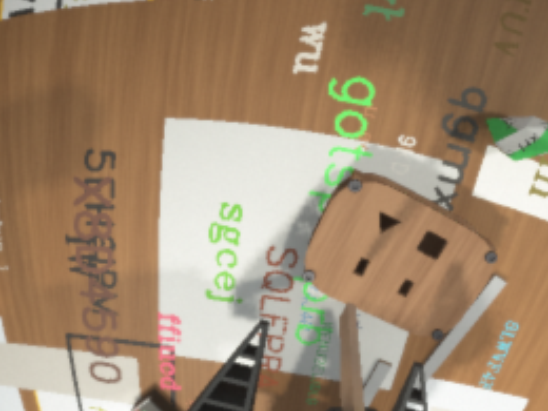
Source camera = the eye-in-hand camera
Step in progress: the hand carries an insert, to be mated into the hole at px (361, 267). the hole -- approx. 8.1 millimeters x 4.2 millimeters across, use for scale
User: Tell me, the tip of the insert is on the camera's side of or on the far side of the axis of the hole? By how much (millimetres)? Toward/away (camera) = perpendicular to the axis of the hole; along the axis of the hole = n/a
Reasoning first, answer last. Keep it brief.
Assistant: Leading end at (347, 311), hole at (361, 267)
Gap along the axis ≈ 27.5 mm
Pushed straight in, it lands at (348, 282)
Its miss has a component of 14.9 px away from the camera
Scale that way ≈ 2.15 px/mm
Offset = 14.9 / 2.15 = 6.9 mm
Final answer: 6.9 mm to the far side
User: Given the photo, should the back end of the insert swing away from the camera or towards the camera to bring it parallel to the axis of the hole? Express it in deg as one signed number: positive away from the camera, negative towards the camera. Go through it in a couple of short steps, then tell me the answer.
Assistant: Leading end at (347, 311)
50 mm back along its center line: (351, 383)
If it were straight, that would be at (345, 389)
The difference has a component of 6.0 px towards the camera
At about 2.8 px/mm, that's 6.0 / 2.8 = 2.1 mm
Its back end leans asin(2.1 / 50) = 2° that way, so its leading end points away from the camera
Final answer: 2
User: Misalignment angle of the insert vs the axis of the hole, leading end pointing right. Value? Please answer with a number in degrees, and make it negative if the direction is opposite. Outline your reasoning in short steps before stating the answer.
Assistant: Leading end at (347, 311)
50 mm back along its center line: (351, 383)
If it were straight, that would be at (345, 389)
The difference has a component of 6.0 px right
At about 3.47 px/mm, that's 6.0 / 3.47 = 1.7 mm
Its back end leans asin(1.7 / 50) = 2° that way, so its leading end points left
Final answer: -2
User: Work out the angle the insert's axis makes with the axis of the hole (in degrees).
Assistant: 3
